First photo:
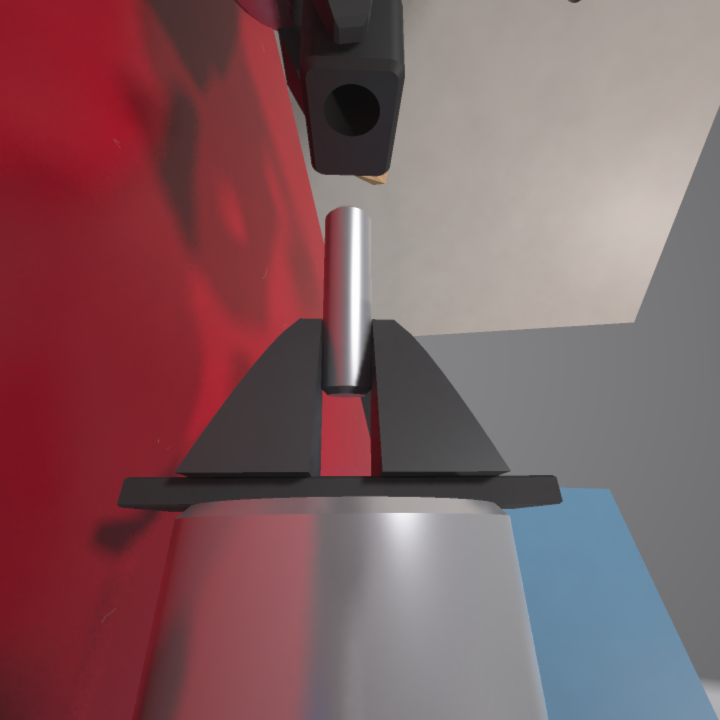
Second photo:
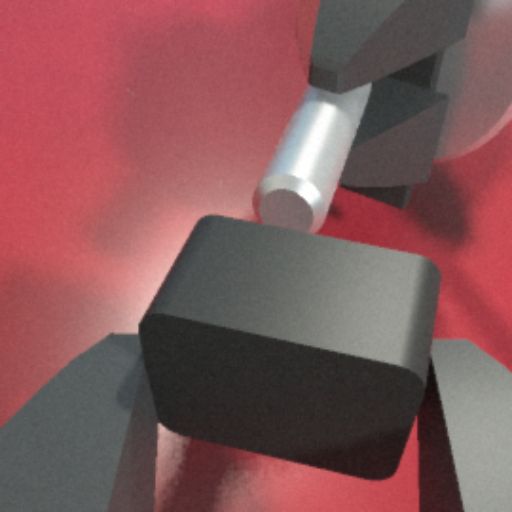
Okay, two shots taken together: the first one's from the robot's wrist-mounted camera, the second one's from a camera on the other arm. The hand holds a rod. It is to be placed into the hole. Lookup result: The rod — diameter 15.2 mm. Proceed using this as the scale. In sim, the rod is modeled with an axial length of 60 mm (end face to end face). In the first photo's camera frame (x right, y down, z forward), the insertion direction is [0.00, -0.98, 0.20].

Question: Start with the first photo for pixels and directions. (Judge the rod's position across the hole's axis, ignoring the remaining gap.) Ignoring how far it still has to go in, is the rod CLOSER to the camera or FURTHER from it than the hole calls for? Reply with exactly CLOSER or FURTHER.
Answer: FURTHER
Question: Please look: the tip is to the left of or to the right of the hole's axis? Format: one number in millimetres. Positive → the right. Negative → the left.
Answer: -1.0
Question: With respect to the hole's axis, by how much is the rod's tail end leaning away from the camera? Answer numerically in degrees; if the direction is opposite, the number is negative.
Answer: 0
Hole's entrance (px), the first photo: [352, 112]
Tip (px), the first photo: [348, 216]
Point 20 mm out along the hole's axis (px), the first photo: [351, 170]
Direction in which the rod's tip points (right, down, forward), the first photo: [0.00, -0.98, 0.20]
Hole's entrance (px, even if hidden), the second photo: [349, 304]
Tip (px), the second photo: [286, 214]
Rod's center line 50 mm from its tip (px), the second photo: [335, 98]
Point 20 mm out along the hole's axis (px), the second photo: [368, 235]
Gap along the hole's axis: 22.8 mm
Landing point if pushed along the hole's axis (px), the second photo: [254, 287]
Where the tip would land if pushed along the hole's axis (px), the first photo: [348, 157]
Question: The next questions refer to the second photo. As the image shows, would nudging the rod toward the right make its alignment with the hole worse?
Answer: No
